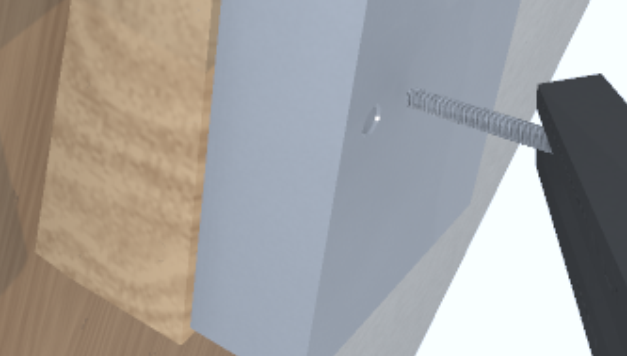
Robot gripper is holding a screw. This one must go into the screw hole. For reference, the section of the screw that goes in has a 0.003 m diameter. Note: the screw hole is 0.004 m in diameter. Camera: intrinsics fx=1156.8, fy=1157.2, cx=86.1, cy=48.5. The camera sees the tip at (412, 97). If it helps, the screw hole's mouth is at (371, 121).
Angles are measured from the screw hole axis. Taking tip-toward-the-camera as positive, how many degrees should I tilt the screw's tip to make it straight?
20 degrees

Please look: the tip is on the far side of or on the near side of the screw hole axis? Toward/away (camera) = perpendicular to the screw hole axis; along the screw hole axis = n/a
far side

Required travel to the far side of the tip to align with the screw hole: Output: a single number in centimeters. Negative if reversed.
-0.50

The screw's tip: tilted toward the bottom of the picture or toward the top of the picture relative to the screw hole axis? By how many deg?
down, 4°

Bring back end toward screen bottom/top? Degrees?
Toward screen bottom, 4°
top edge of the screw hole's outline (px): (377, 107)
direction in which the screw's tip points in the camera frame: [-0.57, -0.22, 0.79]
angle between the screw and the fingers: 40°
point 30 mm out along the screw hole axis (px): (600, 219)
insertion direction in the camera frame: [-0.76, -0.35, 0.54]
